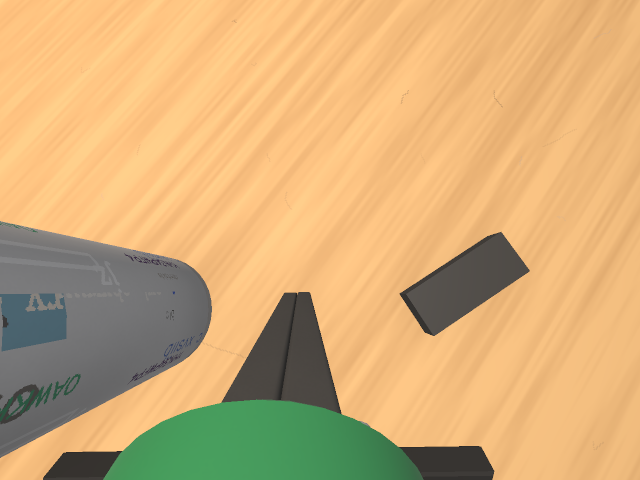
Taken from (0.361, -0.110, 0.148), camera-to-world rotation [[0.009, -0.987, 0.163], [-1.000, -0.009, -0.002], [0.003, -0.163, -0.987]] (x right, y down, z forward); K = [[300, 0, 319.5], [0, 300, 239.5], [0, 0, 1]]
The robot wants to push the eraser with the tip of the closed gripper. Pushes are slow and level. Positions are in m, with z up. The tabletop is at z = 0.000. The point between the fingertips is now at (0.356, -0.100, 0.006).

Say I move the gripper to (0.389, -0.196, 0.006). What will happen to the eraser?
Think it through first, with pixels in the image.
The push goes from (297, 299) to (498, 232).
In the image, it goes mostly right.
The center of mass is at (462, 282).
The push's line passes above the center of mass.
Pushing right, above the center of mass, turns it clockwise.
Answer: It slides, and turns clockwise by about 10° (seen from above).

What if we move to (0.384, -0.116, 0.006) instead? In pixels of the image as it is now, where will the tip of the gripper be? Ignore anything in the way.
(331, 240)

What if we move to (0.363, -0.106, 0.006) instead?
(311, 285)
